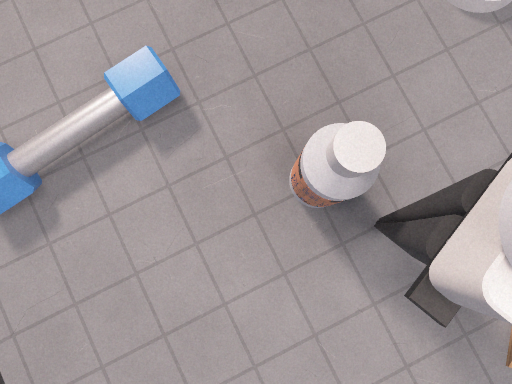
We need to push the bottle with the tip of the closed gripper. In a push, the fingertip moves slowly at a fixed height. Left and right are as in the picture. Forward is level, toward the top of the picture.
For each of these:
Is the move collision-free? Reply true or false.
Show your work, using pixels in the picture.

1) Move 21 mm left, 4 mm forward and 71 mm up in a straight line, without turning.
Path of the gripper's tip: (384, 228) to (394, 221)
Height above the table: 16 mm to 87 mm
Nothing is in the way.
Answer: true
